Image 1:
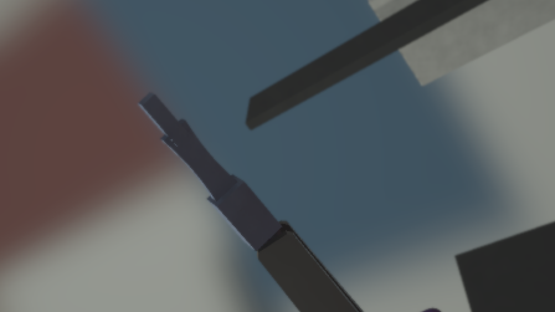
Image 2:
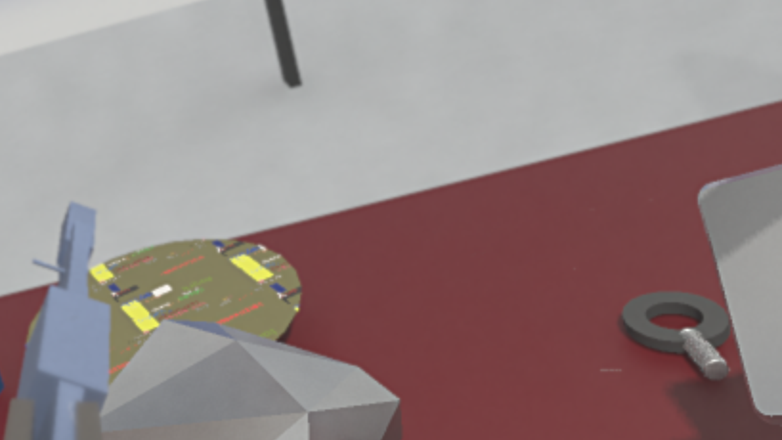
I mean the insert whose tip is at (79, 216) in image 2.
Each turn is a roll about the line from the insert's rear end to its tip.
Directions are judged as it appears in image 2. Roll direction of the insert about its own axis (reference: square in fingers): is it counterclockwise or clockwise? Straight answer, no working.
clockwise
